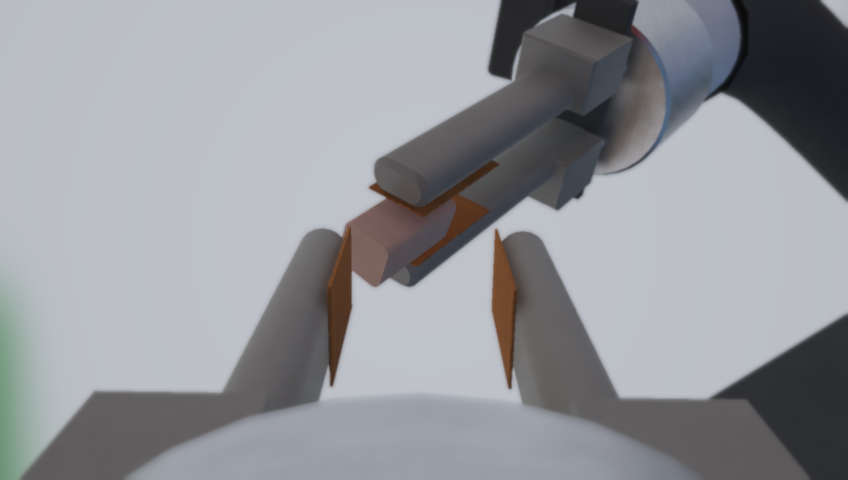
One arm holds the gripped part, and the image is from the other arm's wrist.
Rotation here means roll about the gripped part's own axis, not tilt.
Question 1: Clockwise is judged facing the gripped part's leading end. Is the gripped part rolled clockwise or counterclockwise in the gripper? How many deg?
10 degrees clockwise
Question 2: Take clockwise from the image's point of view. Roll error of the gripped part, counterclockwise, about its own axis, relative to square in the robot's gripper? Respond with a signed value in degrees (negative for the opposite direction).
-10
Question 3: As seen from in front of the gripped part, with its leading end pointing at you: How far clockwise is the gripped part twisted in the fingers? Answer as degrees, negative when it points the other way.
10
